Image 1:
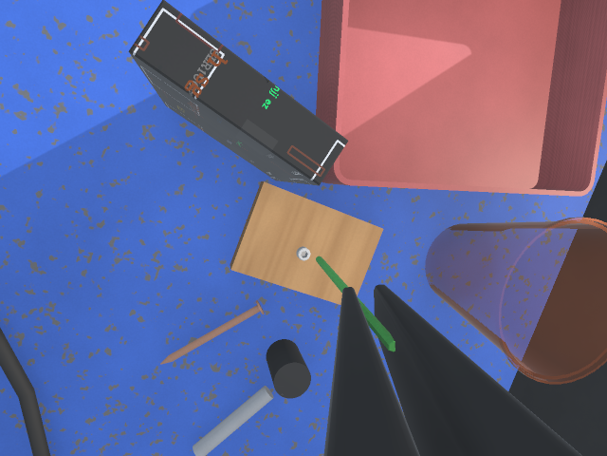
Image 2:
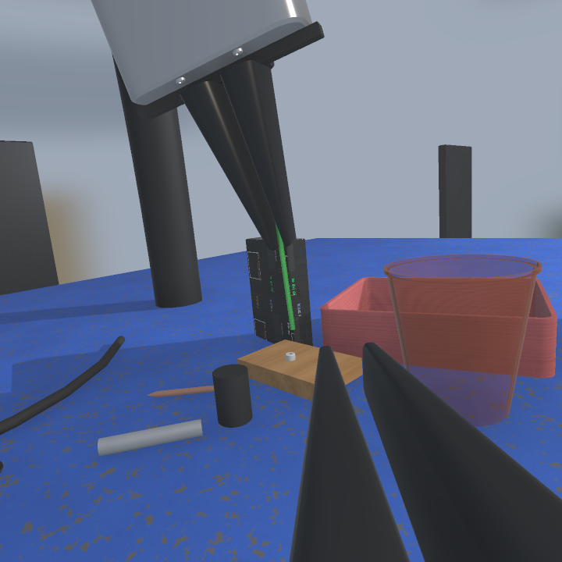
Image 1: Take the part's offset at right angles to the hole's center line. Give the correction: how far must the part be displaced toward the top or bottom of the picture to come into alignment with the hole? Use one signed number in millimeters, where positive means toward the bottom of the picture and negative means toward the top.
+1.1 mm
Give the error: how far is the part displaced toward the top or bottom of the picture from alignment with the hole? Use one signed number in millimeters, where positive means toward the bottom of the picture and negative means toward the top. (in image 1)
-1.1 mm
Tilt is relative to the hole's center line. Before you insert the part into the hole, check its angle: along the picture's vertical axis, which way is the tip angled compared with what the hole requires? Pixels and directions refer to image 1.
Up
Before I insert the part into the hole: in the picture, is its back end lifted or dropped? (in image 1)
Dropped
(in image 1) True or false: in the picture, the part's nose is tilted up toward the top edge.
True
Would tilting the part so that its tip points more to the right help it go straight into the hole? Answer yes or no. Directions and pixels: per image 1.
no
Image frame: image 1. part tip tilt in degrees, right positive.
2.2
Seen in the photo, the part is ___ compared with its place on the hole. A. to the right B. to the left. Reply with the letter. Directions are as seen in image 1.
A
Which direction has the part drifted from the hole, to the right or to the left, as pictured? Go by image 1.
It has drifted to the right.
